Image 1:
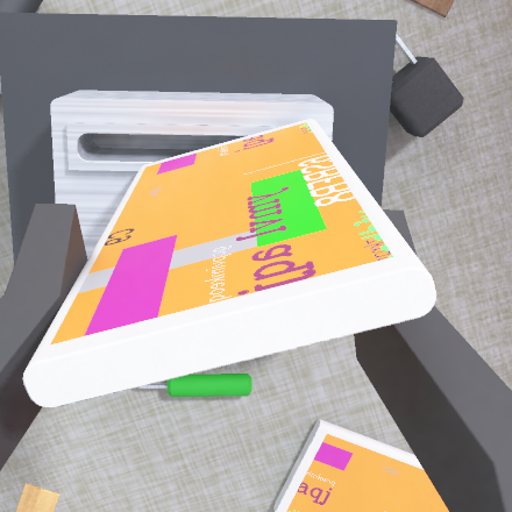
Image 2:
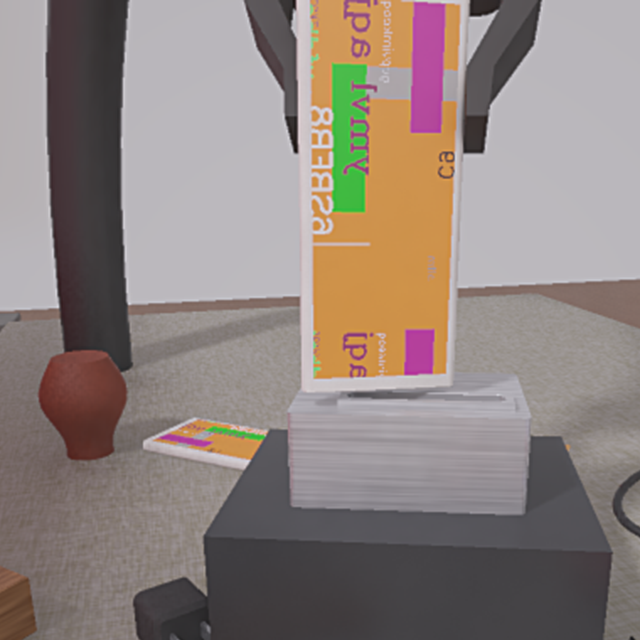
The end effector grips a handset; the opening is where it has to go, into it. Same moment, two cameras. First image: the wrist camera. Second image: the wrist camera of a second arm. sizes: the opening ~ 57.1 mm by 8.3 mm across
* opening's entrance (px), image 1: (171, 148)
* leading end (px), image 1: (228, 153)
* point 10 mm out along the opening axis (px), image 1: (169, 153)
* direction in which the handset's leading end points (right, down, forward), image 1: [0.01, -0.34, 0.94]
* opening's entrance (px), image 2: (426, 396)
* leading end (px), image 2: (378, 387)
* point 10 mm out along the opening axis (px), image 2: (426, 369)
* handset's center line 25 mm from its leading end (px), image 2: (379, 319)
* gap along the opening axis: 2.7 mm
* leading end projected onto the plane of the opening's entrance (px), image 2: (378, 394)
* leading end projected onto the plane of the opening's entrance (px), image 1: (228, 152)
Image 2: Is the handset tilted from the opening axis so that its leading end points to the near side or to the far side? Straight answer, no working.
near side
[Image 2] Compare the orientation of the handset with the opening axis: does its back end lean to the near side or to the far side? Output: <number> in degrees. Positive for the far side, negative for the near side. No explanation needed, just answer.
2
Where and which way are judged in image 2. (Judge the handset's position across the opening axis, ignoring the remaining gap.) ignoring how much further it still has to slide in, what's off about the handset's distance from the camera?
it's too far
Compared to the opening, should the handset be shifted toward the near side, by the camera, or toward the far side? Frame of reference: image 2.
Toward the near side, 1.5 mm.
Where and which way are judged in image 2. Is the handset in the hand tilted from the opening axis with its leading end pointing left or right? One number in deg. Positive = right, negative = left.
-1
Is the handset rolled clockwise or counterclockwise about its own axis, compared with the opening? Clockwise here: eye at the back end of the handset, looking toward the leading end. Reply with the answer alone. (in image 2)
counterclockwise
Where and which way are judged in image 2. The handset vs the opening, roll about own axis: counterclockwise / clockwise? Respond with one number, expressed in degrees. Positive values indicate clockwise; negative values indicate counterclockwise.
-17
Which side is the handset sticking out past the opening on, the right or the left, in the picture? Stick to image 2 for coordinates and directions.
left
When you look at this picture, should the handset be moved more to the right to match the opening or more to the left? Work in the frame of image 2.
right
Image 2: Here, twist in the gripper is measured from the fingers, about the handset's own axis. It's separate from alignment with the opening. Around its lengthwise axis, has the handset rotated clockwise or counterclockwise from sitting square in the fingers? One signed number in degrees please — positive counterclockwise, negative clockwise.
17
